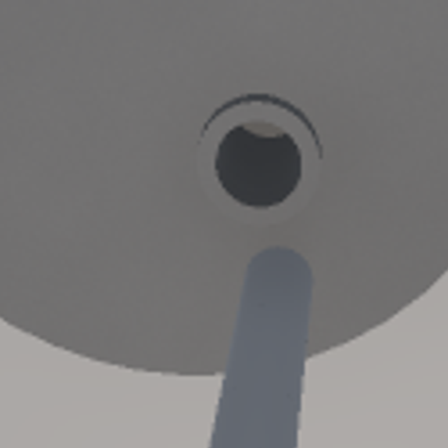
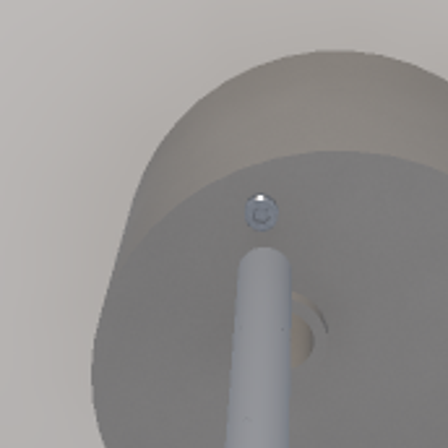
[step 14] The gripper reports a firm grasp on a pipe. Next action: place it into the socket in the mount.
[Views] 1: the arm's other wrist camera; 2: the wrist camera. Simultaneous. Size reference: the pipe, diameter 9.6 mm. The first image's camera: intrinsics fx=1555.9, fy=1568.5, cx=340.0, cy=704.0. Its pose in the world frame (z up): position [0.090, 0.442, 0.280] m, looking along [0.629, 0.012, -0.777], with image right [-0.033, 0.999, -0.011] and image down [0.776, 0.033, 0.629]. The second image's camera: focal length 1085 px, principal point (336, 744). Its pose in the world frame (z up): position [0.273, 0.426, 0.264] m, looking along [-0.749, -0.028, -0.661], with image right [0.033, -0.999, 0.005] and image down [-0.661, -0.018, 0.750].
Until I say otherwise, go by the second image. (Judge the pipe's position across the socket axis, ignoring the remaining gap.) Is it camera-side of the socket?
Yes.
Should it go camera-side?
No.
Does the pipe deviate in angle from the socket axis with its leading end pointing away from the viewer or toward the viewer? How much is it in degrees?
toward, 4.9 degrees
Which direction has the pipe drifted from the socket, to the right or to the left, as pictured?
It has drifted to the left.
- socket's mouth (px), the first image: (258, 165)
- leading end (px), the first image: (278, 280)
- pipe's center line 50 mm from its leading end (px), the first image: (256, 428)
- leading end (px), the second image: (265, 273)
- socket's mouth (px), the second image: (283, 341)
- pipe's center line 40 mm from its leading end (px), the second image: (258, 411)
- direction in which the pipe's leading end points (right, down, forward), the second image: [-0.01, -0.80, 0.59]
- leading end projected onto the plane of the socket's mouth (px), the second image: (266, 263)
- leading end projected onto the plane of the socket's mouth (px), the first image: (279, 270)
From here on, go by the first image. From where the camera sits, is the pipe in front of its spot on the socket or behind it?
behind
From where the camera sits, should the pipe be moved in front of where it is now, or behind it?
in front
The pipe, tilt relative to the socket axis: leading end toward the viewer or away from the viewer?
away
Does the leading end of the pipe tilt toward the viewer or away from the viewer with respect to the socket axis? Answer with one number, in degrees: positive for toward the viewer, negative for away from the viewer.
-4.9
